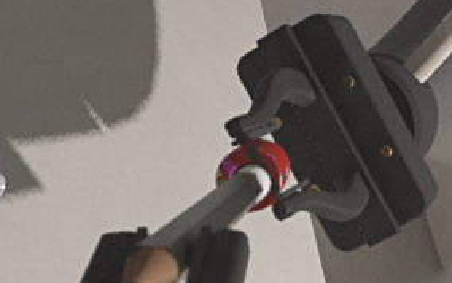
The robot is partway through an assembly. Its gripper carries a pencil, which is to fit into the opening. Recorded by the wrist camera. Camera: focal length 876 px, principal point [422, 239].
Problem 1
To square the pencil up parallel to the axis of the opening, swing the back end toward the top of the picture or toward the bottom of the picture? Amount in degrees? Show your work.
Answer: Leading end at [252, 182]
50 mm back along its center line: [221, 209]
If it were straight, that would be at [226, 212]
The difference has a component of 2.2 px toward the top of the picture
At about 4.17 px/mm, that's 2.2 / 4.17 = 0.5 mm
Its back end leans asin(0.5 / 50) = 1° that way, so its leading end points toward the bottom of the picture
=> 1° down
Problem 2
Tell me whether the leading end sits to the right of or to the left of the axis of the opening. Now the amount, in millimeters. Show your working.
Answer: Leading end at [252, 182], opening at [248, 180]
Gap along the axis ≈ 15.5 mm
Pushed straight in, it lands at [258, 175]
Its miss has a component of 10.4 px to the right
Scale that way ≈ 3.26 px/mm
Offset = 10.4 / 3.26 = 3.2 mm
=> 3.2 mm right
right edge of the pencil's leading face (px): [266, 182]
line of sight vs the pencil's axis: 11°
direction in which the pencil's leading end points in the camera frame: [-0.04, -0.19, 0.98]
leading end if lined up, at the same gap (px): [241, 187]
